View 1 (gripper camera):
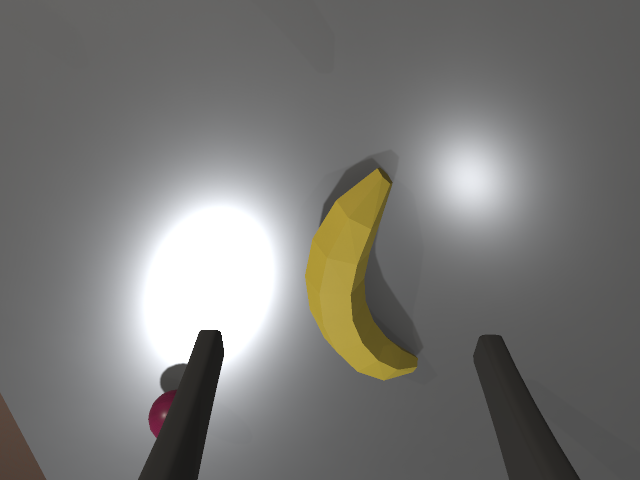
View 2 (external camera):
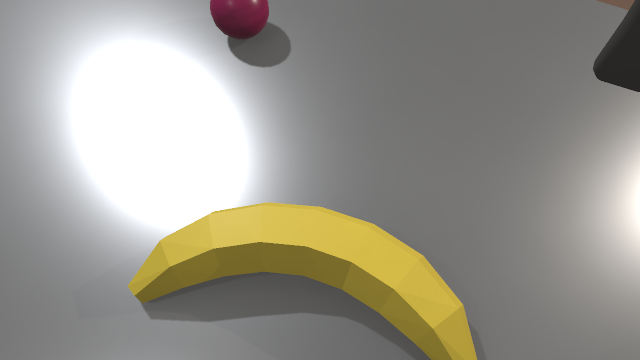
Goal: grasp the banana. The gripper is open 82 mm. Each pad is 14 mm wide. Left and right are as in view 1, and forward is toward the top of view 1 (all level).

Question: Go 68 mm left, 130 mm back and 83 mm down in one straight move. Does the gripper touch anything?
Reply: No
